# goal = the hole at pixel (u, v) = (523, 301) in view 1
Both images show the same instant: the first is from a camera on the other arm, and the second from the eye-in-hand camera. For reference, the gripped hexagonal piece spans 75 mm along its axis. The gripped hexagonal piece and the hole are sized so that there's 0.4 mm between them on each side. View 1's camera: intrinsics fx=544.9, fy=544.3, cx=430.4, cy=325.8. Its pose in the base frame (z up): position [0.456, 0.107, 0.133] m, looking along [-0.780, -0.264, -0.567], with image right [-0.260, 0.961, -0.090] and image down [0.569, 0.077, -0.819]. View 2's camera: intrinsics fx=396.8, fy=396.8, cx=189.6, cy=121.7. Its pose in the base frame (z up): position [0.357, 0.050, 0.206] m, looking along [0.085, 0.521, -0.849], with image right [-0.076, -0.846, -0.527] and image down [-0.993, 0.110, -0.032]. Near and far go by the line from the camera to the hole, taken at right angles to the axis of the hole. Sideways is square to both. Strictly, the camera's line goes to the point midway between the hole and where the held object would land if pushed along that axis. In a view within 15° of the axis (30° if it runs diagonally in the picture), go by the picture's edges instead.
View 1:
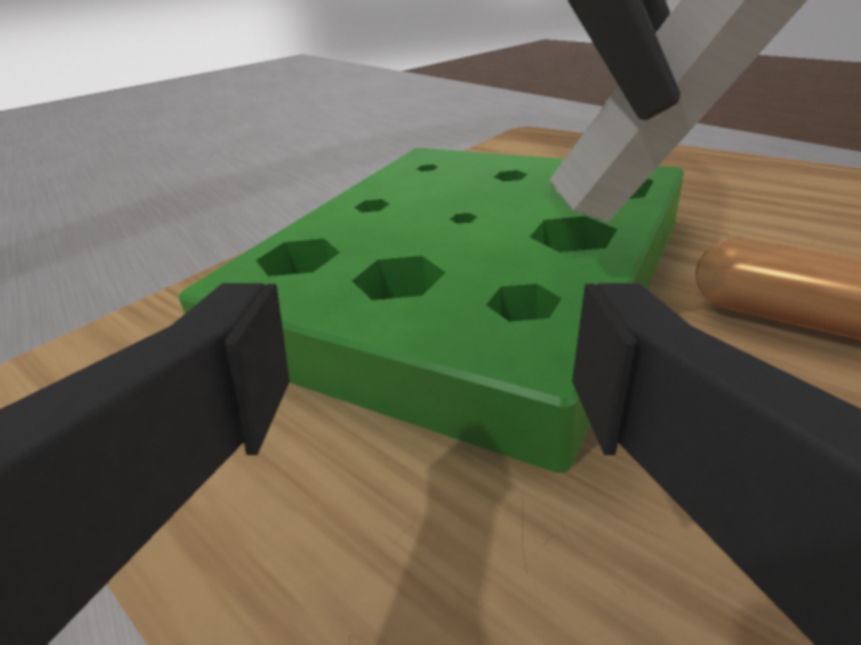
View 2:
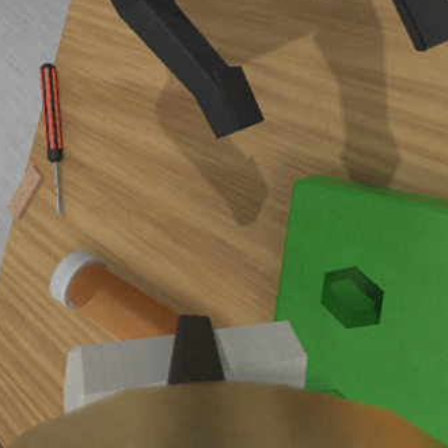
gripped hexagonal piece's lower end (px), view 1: (581, 194)
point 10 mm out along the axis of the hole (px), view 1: (523, 276)
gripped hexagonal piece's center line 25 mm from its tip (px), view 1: (633, 130)
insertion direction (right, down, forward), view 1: [0.09, 0.82, 0.57]
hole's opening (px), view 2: (351, 297)
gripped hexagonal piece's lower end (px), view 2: (286, 356)
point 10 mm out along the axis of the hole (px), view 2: (346, 306)
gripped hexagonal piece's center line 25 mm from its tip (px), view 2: (226, 366)
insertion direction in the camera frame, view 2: [0.53, 0.03, 0.85]
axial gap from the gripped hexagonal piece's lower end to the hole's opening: 35.2 mm
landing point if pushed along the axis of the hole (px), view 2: (312, 318)
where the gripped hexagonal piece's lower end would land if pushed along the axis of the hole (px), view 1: (575, 288)
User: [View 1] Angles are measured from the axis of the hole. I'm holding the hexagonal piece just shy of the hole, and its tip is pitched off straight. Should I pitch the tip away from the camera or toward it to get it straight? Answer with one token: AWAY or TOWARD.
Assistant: TOWARD
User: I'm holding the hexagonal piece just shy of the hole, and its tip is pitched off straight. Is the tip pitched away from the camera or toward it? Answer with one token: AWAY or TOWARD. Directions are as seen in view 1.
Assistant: AWAY
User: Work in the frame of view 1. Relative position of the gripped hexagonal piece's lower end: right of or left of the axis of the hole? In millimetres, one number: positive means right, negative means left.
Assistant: 17.7
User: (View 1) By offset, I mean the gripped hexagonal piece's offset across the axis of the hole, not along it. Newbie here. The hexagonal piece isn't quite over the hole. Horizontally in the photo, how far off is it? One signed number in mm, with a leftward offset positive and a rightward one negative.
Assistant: -17.7 mm
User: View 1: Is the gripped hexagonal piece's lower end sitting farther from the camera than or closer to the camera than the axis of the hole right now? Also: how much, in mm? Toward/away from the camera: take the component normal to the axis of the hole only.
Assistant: 9.6 mm farther
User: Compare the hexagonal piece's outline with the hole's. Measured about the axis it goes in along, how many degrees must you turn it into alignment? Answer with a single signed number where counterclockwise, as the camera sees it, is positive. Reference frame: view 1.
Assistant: -3.6 degrees
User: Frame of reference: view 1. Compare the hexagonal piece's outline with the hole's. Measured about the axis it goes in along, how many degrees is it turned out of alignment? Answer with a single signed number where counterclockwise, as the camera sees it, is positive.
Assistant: +3.6 degrees
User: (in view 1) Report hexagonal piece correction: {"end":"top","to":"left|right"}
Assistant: {"end":"top","to":"left"}
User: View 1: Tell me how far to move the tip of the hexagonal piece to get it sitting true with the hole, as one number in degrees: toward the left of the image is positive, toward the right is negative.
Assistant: -31.1°
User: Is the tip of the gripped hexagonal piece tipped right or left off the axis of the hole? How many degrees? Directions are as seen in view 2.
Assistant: 31.3° right
